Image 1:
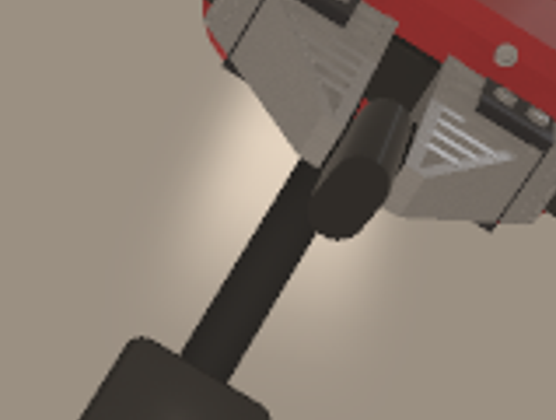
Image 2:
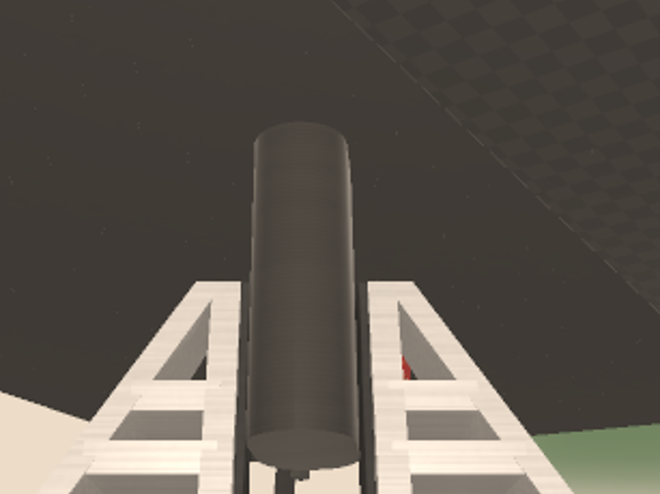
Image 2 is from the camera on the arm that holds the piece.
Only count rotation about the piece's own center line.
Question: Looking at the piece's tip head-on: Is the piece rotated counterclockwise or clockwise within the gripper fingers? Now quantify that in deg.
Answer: Clockwise, 6.4°

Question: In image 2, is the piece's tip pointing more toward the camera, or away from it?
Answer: Away

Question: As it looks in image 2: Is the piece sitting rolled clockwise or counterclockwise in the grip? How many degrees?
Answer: Counterclockwise, 6.4°

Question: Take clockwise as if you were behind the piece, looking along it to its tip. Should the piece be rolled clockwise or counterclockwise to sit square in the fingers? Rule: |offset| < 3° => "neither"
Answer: Clockwise

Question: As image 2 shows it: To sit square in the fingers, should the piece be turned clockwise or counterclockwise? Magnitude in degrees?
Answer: Clockwise, 6.4°
